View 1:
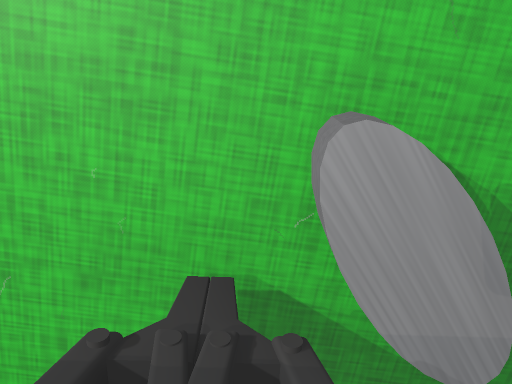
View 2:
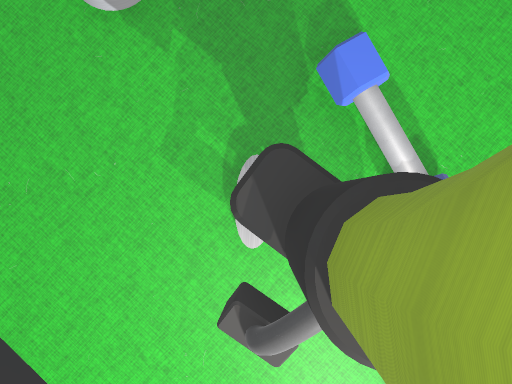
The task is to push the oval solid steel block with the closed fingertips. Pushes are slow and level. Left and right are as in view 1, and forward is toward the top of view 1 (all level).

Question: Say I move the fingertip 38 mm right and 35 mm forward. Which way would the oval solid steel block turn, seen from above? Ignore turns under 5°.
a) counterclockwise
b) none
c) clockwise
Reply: c

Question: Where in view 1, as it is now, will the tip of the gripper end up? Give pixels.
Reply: [352, 180]

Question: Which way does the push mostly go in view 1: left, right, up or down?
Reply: right

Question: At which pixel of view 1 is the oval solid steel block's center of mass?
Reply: [412, 257]
